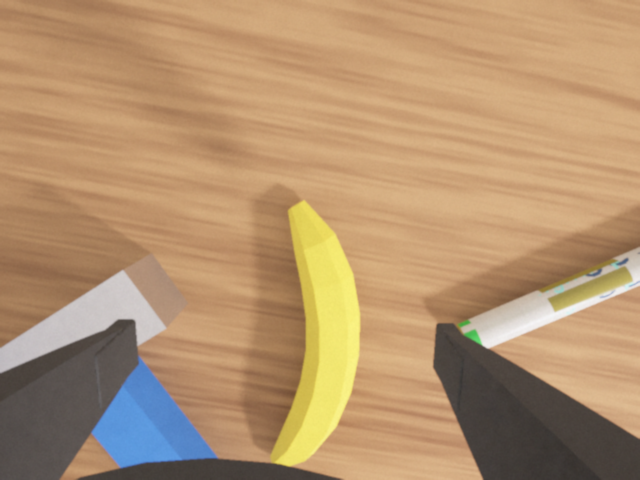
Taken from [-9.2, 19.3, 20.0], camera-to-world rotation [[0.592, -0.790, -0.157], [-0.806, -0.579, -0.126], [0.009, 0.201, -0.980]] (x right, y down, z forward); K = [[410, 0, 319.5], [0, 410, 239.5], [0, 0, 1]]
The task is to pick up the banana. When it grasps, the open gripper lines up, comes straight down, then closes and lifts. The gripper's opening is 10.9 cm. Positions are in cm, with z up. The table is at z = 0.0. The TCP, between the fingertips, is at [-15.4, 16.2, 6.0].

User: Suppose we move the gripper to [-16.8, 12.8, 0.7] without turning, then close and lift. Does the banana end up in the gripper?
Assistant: Yes.

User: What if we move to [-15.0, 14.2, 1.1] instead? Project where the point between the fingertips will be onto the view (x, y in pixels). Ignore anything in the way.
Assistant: [330, 315]

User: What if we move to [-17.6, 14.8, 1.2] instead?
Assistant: [290, 349]

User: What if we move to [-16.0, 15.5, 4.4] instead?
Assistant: [294, 348]

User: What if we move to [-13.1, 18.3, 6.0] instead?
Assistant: [275, 264]
